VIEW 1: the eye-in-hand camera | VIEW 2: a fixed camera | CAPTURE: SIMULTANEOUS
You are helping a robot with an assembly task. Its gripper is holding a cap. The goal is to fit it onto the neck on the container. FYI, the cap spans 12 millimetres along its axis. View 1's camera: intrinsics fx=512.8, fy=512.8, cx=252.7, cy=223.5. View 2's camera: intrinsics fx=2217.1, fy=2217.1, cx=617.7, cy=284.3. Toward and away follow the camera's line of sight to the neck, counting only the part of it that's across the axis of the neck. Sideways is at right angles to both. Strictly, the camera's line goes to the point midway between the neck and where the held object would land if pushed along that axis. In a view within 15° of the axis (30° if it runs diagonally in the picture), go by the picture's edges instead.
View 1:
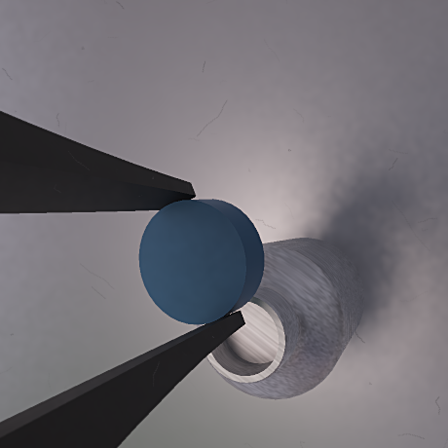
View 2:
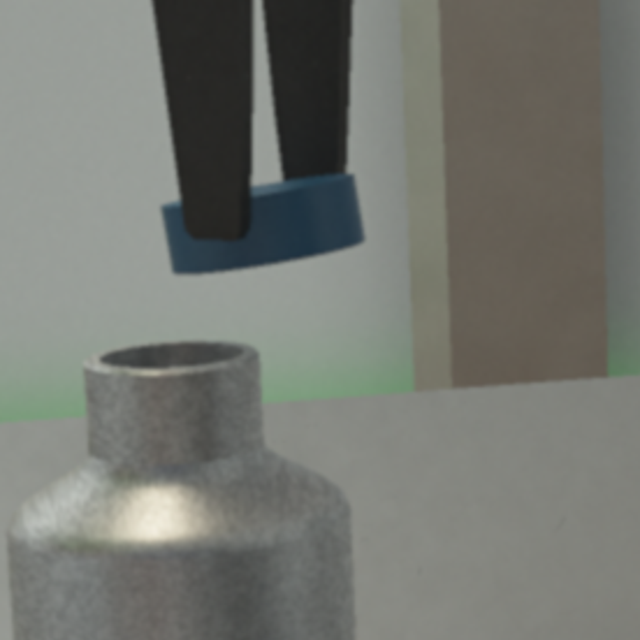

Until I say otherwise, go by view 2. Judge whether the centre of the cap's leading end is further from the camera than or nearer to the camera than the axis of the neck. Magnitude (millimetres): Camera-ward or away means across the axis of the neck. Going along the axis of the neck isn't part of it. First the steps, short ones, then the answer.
View 2: leading end at (269, 256), neck at (172, 355)
View 1: leading end at (211, 257), neck at (242, 338)
Let g be the gap along the axis, d the offset away from view 2's camera, and s the offset to the right in view 2
s ≈ 18.1 mm
In view 2 it looks 17.0 mm out along the axis: 0.98 g + 0.18 d = 17.0
In view 1 it looks -25.5 mm across the axis (down is positive): -0.96 d - 0.27 s = -25.5
Solving: g = 13.4 mm, d = 21.5 mm
Final answer: Further, 21.5 mm
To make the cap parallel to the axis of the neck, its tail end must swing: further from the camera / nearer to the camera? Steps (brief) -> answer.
If it were straight, the cap would be seen about 82° from end-on
It's seen about 85° from end-on
Its tail end leans 85 - 82 = 3° further from the camera, so its leading end points nearer to the camera
Final answer: Nearer
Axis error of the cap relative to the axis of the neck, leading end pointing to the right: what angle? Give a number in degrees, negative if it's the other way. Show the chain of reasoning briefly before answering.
Leading end at (269, 256)
10 mm back along its center line: (260, 203)
If it were straight, that would be at (267, 203)
The difference has a component of 6.9 px to the left
At about 5.51 px/mm, that's 6.9 / 5.51 = 1.3 mm
Its tail end leans asin(1.3 / 10) = 7° that way, so its leading end points to the right
Final answer: 7
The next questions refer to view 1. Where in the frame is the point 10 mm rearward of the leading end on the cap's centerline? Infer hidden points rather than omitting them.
(194, 261)
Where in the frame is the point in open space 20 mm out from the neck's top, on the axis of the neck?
(219, 353)
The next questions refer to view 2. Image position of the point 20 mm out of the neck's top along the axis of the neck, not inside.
(165, 241)
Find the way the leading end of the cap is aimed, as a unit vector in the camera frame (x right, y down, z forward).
[0.15, 0.98, 0.12]
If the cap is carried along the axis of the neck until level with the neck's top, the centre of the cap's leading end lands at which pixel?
(273, 329)
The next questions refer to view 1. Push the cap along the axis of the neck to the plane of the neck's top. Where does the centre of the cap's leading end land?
(227, 254)
